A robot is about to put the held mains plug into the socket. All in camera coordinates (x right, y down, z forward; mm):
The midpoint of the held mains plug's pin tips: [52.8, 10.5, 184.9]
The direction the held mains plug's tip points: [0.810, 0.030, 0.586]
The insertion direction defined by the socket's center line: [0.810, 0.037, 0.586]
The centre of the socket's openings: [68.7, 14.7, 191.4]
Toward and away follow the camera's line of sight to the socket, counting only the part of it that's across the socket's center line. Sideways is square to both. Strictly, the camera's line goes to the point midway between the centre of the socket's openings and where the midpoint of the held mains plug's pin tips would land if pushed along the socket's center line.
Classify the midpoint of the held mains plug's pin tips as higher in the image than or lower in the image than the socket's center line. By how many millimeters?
Higher, 4 mm
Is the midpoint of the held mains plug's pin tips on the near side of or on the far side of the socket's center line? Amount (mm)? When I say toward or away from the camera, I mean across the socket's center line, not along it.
Far side, 4 mm
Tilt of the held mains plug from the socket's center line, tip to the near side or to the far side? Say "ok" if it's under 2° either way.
ok
